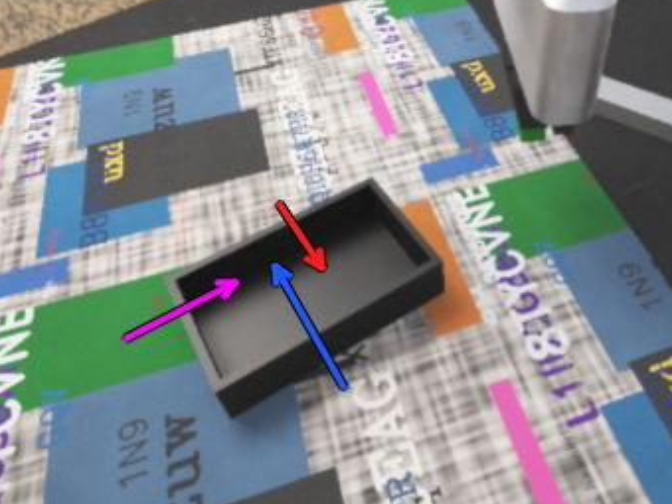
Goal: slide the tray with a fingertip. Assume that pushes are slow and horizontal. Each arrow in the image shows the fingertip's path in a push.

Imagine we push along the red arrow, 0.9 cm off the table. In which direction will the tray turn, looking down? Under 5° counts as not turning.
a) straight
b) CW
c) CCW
b
